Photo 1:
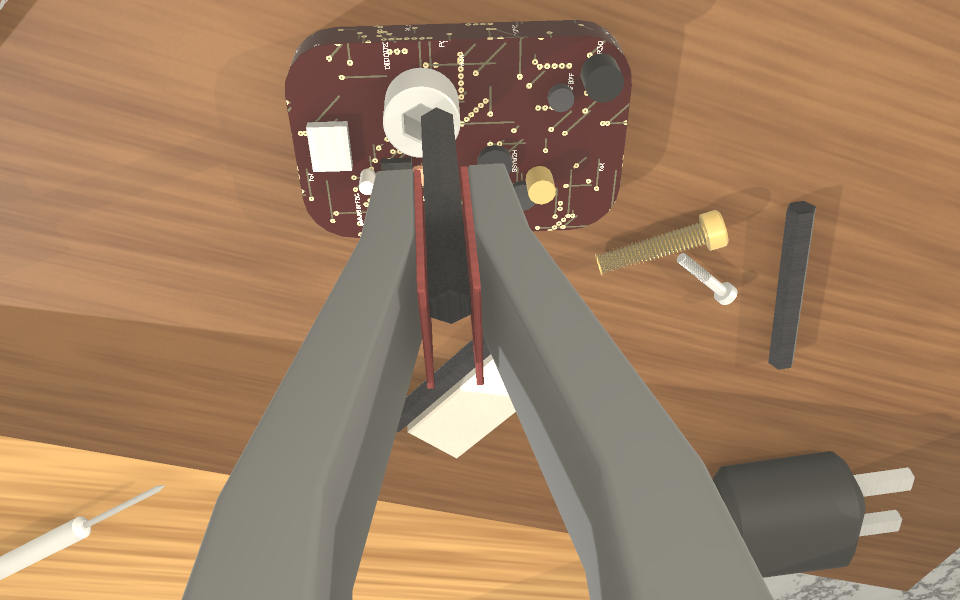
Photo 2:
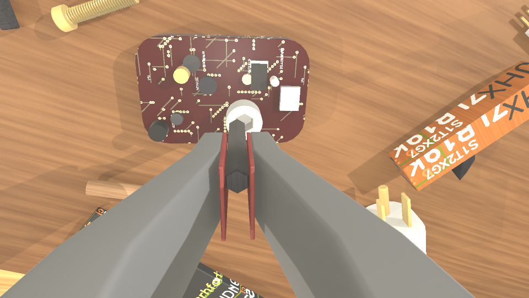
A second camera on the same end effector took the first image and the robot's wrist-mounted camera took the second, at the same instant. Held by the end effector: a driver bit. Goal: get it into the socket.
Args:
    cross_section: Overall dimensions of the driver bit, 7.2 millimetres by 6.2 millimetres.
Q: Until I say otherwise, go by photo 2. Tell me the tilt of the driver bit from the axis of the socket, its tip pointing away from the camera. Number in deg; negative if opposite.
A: 5

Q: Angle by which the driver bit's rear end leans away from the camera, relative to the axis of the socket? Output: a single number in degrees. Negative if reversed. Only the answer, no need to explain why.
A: -5

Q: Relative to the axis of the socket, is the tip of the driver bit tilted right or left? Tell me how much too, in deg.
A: 1 degree right

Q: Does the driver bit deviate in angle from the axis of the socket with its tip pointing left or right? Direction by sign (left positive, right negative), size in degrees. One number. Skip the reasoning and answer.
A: -1

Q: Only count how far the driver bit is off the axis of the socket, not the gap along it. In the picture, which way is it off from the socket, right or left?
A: left

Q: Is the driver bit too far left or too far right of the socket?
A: left

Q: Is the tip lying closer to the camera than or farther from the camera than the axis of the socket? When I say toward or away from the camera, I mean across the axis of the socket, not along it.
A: farther

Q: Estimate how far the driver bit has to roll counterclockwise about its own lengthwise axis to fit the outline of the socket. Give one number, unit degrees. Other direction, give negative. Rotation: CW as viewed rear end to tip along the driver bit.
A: -1

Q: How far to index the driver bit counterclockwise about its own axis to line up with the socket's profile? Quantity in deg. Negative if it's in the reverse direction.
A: -1
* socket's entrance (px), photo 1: (421, 124)
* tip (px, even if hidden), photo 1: (437, 122)
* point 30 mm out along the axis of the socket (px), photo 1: (421, 203)
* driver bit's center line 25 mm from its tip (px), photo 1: (442, 198)
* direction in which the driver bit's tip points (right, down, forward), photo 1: [-0.07, -0.69, 0.72]
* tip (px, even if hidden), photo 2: (237, 127)
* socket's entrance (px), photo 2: (244, 123)
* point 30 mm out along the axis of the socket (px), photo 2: (248, 155)
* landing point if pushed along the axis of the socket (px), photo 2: (236, 125)
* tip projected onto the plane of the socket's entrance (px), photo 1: (437, 119)
